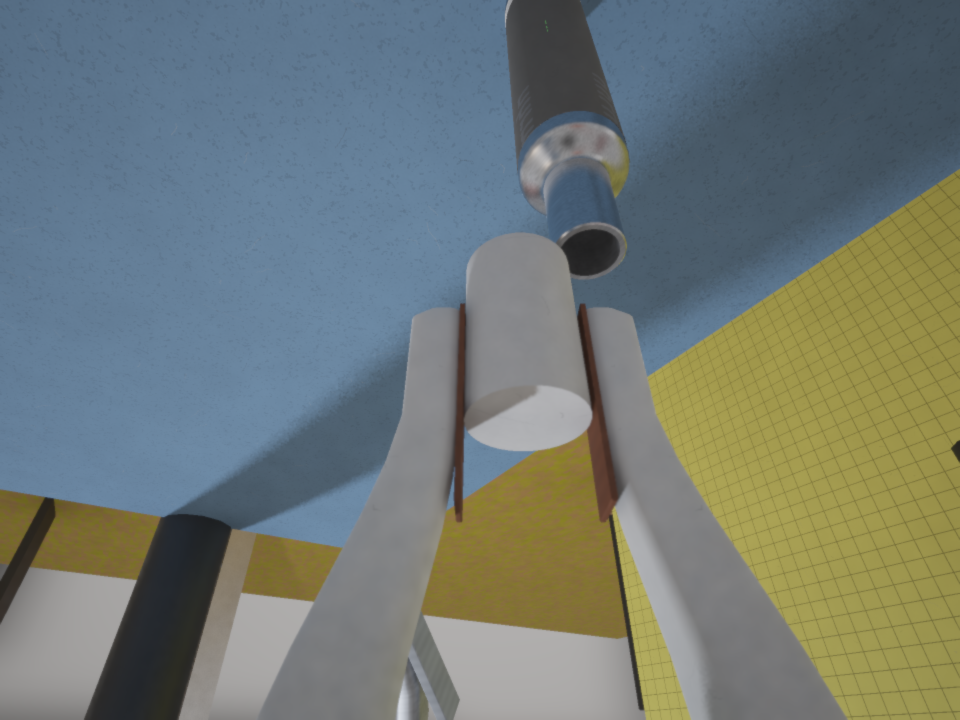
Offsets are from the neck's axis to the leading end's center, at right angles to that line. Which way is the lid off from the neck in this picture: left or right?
left

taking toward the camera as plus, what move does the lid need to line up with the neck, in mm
+1 mm

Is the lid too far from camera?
Yes
